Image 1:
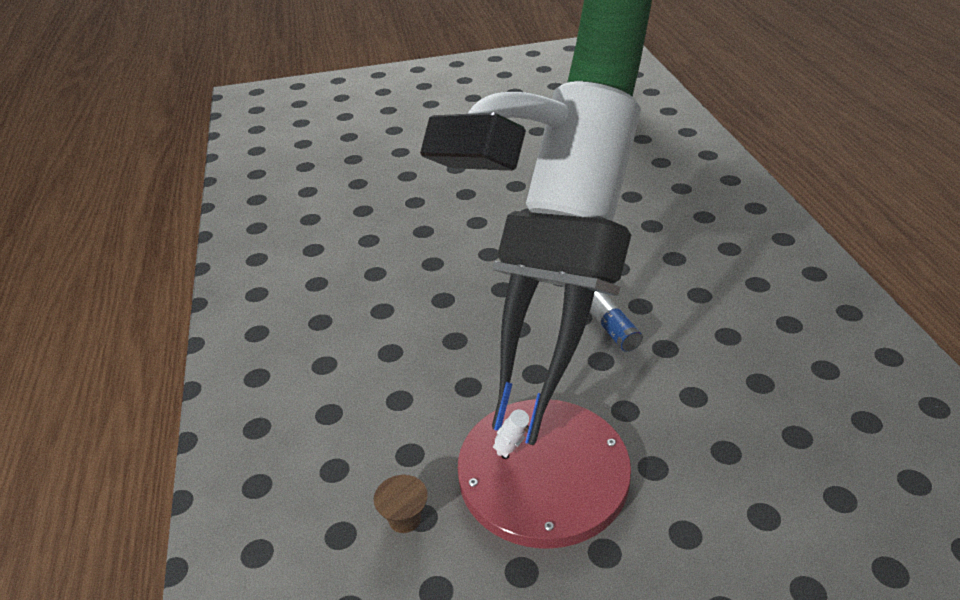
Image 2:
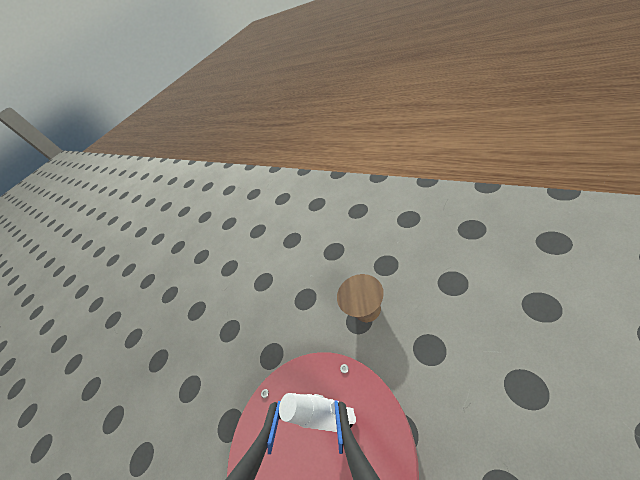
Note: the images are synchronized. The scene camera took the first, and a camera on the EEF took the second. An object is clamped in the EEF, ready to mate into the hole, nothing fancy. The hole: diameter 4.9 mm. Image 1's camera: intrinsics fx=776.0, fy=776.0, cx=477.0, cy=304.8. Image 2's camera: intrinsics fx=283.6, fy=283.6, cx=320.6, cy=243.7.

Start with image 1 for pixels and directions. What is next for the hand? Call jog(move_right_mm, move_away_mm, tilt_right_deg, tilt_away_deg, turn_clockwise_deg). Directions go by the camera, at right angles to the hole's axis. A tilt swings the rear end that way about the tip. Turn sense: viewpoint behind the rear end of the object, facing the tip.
jog(3.2, -1.3, -15, 15, 0)
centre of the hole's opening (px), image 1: (505, 456)
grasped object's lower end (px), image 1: (500, 452)
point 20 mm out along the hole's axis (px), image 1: (504, 435)
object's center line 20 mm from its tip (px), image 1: (507, 439)
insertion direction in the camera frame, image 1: [0.05, 0.76, 0.65]
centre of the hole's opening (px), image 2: (348, 423)
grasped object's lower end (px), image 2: (352, 419)
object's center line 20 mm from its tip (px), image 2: (329, 414)
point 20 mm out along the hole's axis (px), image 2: (337, 417)
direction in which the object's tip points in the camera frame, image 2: [0.65, 0.47, 0.59]
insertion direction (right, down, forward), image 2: [0.34, 0.60, 0.72]
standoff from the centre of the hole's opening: 2.0 mm
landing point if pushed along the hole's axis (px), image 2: (353, 419)
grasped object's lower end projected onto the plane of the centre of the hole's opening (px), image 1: (500, 454)
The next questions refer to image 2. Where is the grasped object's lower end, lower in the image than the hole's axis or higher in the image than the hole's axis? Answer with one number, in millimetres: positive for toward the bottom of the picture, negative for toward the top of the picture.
-2.7
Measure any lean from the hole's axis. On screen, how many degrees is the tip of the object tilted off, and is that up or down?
10°, up
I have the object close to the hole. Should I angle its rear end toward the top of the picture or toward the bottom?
Top
